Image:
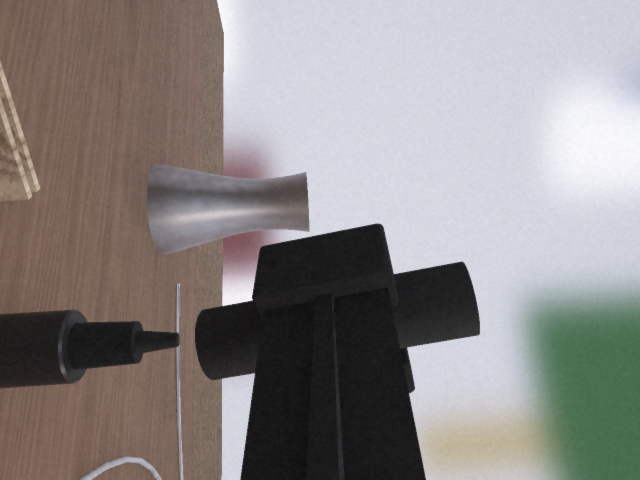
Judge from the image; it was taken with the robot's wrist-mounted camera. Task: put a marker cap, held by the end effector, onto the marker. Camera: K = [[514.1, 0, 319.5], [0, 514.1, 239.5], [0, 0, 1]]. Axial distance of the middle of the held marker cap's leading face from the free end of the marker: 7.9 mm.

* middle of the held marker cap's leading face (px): [208, 344]
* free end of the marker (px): [177, 339]
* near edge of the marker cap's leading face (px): [195, 346]
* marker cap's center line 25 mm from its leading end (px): [318, 324]
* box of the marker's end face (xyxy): [176, 332, 179, 346]
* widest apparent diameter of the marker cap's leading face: 71 px
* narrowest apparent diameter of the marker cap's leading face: 25 px
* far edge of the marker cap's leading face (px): [220, 342]
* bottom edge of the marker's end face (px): [178, 346]
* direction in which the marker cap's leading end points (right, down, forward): [-0.97, 0.19, 0.11]
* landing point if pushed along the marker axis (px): [172, 346]

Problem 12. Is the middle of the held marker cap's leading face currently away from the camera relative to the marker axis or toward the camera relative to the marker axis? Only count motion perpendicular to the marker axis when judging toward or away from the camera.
toward

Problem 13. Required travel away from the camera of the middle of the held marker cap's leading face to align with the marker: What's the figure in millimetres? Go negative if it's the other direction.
5

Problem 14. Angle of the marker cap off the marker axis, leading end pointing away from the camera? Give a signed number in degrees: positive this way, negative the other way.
10

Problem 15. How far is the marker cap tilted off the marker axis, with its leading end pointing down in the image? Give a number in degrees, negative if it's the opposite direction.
6

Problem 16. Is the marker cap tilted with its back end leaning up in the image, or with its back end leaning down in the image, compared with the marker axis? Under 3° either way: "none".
up
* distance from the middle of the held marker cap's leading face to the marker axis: 5 mm
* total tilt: 12°
